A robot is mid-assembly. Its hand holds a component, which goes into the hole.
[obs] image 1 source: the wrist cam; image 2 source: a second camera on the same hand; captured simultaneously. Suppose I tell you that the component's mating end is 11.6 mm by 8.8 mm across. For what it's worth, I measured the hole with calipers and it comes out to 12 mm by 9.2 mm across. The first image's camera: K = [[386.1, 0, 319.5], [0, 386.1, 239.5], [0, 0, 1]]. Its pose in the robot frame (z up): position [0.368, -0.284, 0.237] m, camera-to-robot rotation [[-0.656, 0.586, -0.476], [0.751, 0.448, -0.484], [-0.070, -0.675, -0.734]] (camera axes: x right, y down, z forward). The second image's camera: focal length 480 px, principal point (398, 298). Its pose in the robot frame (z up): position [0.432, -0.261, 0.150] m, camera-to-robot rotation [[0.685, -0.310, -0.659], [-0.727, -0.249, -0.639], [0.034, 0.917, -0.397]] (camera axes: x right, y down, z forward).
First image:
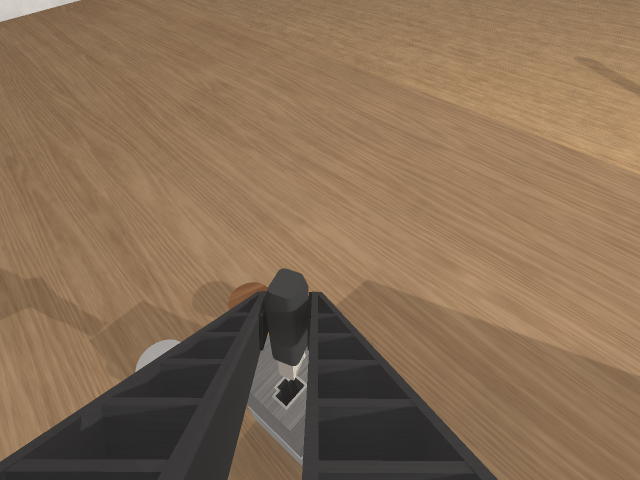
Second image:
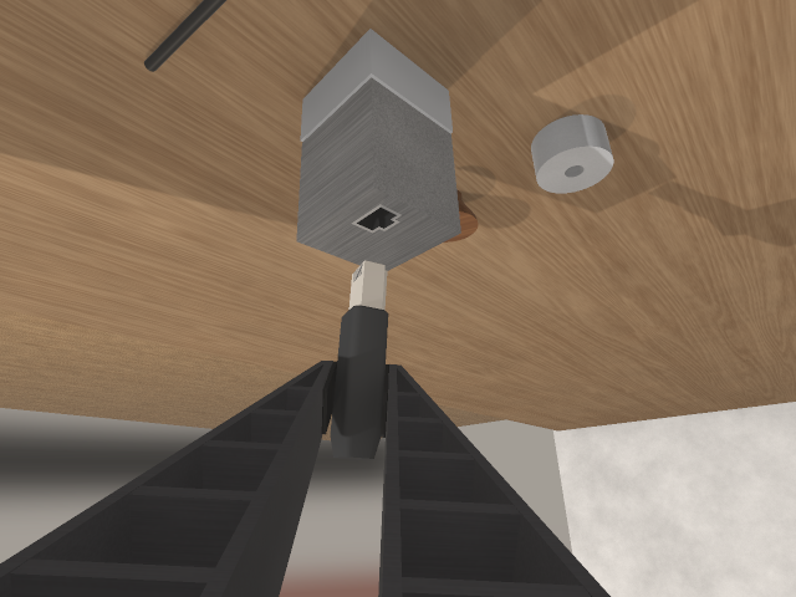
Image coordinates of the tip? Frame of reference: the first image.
(292, 365)
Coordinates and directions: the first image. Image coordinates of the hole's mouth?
(290, 390)
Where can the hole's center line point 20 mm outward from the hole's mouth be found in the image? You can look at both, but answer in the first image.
(283, 371)
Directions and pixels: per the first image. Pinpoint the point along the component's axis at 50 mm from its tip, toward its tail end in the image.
(286, 295)
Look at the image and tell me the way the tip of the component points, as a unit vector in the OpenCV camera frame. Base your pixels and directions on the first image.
[-0.01, 0.70, 0.71]
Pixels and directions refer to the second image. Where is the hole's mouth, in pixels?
(376, 219)
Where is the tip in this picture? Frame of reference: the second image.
(368, 269)
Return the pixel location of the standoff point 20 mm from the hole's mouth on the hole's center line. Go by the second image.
(377, 275)
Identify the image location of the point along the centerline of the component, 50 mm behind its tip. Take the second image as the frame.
(355, 433)
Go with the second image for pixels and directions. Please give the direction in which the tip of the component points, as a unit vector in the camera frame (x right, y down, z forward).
[0.05, -0.93, 0.37]
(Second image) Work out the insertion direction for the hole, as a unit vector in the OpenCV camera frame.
[-0.03, -0.92, 0.40]
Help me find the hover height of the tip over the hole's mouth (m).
0.0155 m
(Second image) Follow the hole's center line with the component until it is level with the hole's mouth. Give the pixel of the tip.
(367, 226)
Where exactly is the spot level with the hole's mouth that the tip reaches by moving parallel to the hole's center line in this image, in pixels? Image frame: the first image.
(296, 380)
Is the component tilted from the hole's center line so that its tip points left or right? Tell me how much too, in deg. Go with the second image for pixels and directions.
right, 4.6°
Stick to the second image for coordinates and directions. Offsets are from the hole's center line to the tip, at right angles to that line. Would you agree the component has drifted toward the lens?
No
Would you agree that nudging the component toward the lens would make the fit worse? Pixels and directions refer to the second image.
No
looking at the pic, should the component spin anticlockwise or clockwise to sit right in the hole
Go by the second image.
clockwise
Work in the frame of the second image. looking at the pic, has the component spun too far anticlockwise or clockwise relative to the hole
anticlockwise
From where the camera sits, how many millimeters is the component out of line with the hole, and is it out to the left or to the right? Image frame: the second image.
2.8 mm, to the left
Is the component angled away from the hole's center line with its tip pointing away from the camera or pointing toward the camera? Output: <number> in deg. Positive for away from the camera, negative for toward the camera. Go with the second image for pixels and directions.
-2.0
